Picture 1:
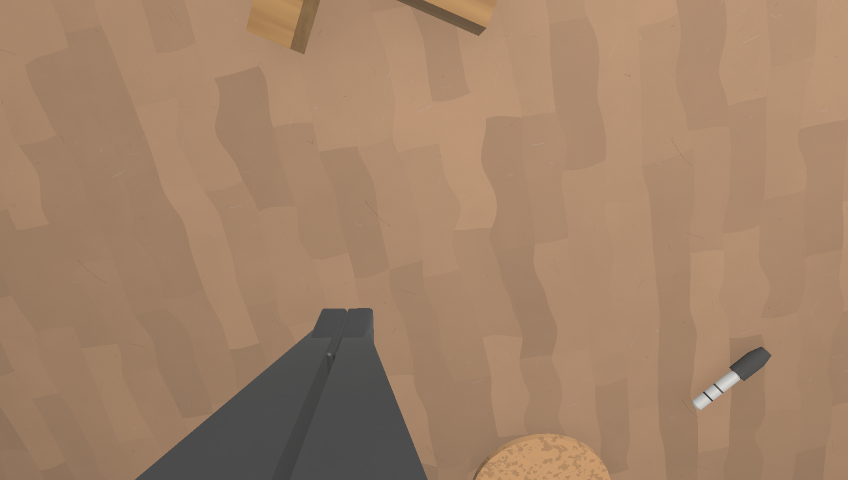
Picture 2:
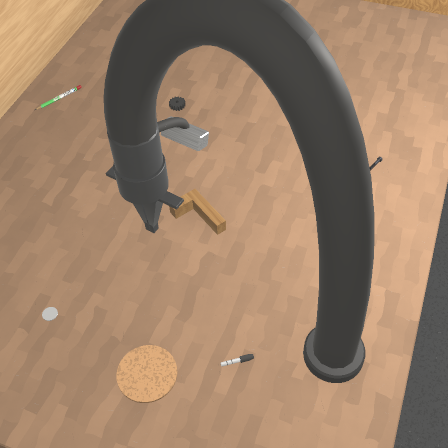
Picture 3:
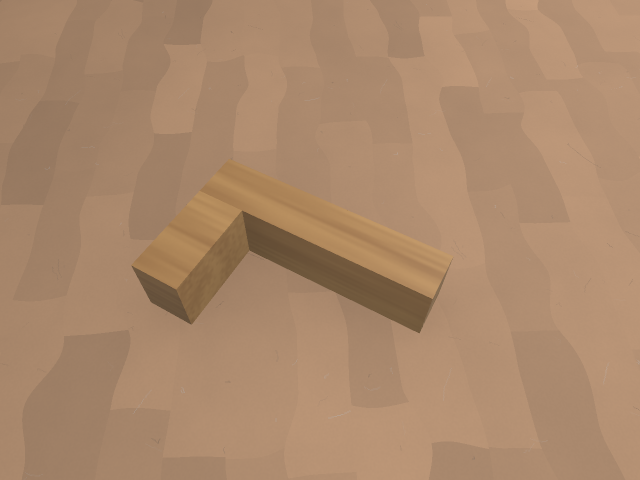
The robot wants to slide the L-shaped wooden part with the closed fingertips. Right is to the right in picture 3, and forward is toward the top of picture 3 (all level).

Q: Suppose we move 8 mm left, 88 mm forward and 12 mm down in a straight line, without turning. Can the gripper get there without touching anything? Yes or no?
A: Yes
